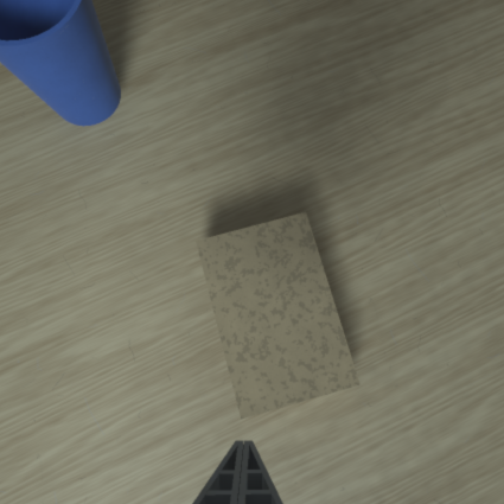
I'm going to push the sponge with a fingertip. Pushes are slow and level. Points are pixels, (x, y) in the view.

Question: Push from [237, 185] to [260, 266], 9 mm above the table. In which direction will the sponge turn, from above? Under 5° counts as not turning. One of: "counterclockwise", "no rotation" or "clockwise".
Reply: no rotation
